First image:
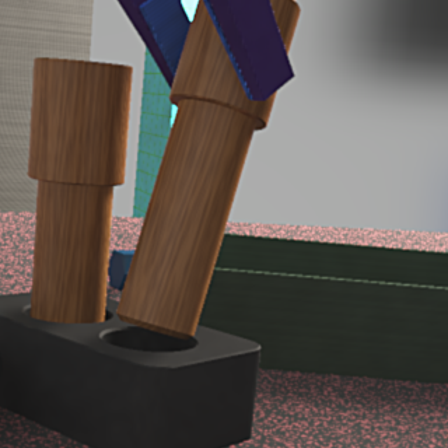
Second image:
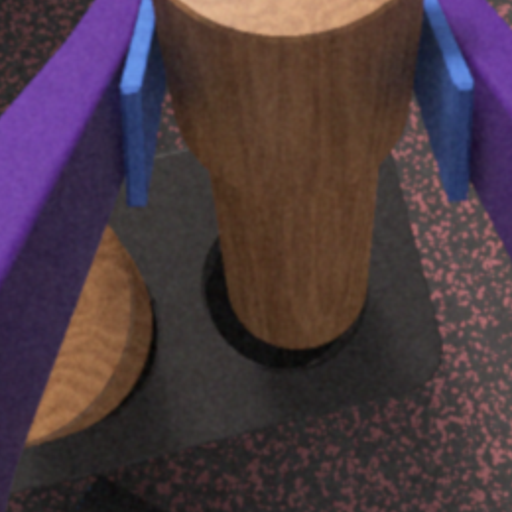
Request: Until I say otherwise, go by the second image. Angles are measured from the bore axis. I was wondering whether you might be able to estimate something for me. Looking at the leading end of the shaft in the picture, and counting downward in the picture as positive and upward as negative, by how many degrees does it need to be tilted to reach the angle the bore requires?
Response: -17°
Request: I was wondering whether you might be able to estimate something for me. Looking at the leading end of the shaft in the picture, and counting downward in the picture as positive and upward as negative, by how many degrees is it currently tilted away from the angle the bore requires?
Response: +17°
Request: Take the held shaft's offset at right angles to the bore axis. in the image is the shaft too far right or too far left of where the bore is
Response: too far right
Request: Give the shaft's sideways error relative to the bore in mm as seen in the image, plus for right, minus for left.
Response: +1.9 mm
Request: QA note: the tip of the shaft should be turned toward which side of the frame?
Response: Left
